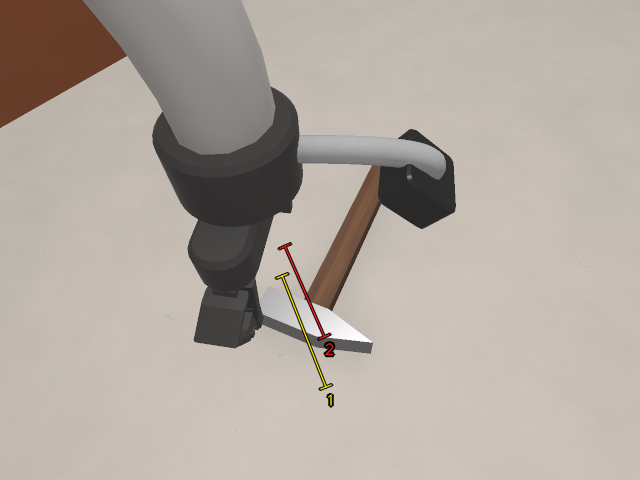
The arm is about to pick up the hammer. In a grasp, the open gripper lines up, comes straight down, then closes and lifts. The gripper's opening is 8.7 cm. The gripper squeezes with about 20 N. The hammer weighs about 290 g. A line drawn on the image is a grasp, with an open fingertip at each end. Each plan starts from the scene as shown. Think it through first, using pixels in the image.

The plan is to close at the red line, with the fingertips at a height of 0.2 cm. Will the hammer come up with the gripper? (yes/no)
Open fingertips: (284, 246) and (324, 336)
Way in: a finger hits the hammer at (343, 330).
Answer: no

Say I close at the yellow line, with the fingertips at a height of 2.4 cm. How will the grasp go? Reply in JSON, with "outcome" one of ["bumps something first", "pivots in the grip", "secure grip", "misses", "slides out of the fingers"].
Open fingertips: (282, 275) and (325, 387)
Way in: clear.
Between the pads: nothing. They close 0.2 cm short of it.
Answer: {"outcome": "misses"}
